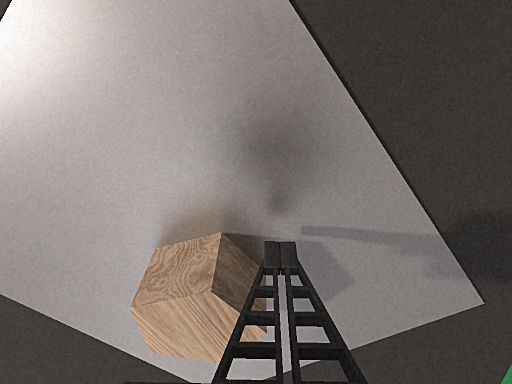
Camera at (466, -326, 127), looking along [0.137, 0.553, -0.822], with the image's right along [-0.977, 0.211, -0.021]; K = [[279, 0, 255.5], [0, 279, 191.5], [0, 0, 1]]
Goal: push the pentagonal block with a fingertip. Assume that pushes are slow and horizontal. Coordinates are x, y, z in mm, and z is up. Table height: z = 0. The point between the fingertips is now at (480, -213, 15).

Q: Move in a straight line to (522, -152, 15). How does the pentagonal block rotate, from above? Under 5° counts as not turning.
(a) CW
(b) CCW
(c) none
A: a
